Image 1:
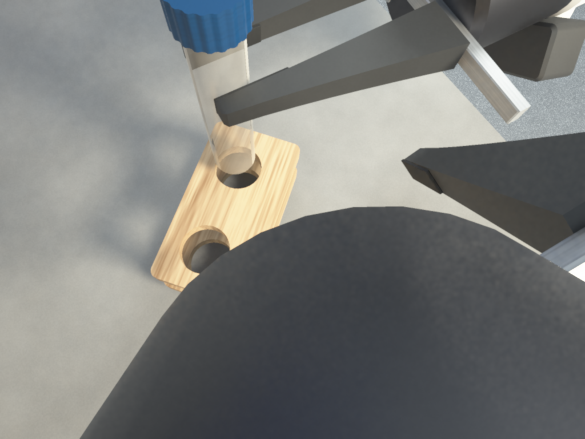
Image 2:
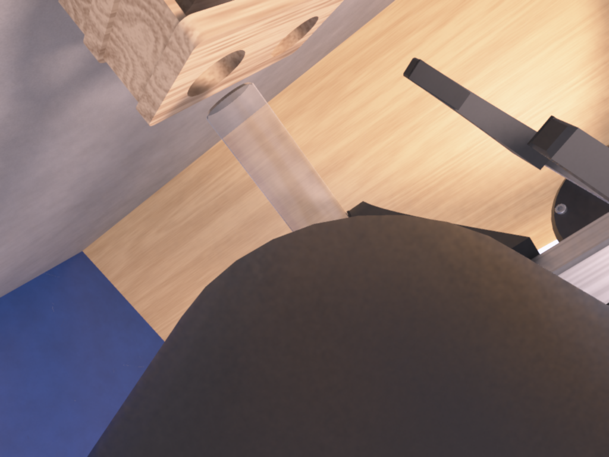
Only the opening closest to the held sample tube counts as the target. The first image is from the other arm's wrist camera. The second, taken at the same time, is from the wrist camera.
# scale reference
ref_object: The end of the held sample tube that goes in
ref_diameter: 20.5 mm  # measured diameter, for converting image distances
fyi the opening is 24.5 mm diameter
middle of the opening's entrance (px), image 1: [238, 167]
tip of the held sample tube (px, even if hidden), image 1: [234, 156]
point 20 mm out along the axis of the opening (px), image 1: [235, 148]
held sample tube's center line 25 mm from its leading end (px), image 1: [230, 130]
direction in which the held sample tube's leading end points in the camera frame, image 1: [-0.05, 0.32, 0.95]
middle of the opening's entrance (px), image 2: [216, 74]
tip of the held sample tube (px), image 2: [228, 99]
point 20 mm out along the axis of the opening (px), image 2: [252, 123]
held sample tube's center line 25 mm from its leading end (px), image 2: [271, 158]
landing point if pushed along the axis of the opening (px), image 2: [212, 77]
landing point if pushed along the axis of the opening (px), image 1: [236, 164]
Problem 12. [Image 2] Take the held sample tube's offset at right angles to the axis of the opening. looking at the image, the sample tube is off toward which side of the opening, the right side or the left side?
the left side
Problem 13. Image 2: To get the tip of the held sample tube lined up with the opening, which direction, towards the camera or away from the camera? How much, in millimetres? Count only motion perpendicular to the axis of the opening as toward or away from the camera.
0.4 mm towards
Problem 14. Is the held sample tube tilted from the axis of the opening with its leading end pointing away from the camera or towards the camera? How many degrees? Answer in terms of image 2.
0°
